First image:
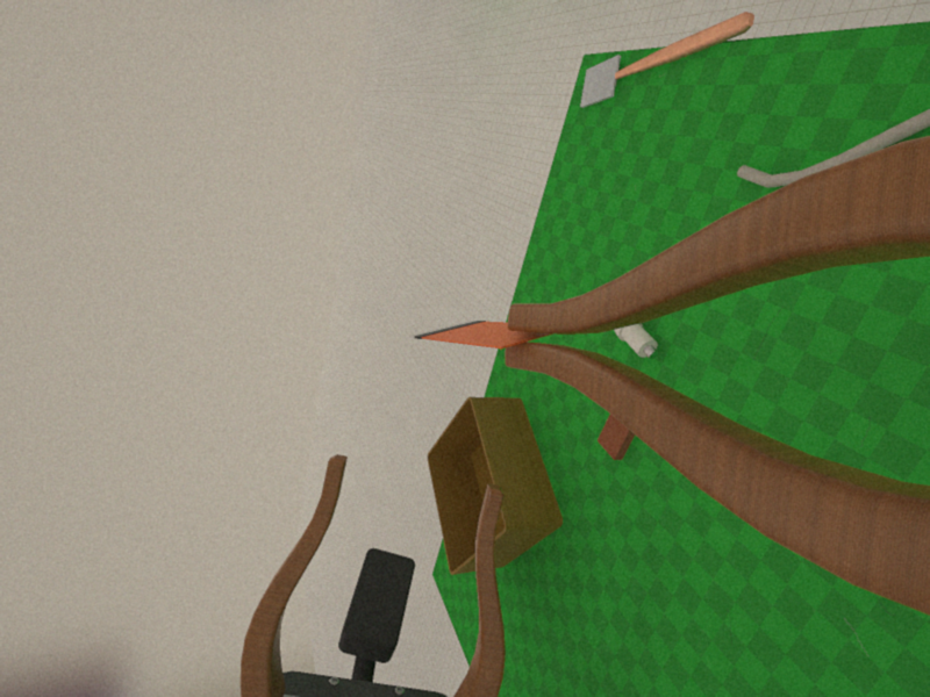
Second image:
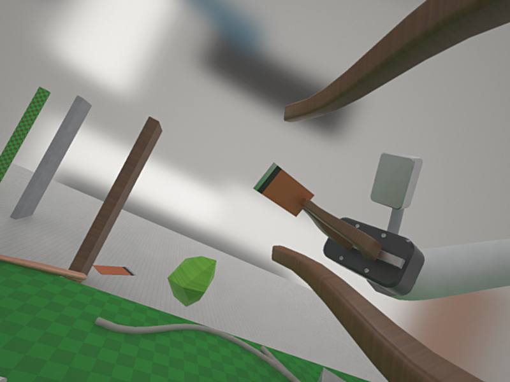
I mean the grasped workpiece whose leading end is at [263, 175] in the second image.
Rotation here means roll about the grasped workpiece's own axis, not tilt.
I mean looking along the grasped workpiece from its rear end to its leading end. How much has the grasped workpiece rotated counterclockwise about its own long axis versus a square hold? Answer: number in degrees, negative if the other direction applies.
+17
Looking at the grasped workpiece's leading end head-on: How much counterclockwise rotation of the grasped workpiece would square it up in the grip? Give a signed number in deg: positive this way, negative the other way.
+17
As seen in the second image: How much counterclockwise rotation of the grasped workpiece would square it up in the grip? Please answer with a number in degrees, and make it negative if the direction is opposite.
+17
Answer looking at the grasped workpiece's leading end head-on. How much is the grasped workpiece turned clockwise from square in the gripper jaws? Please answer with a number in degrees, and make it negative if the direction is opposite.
+17
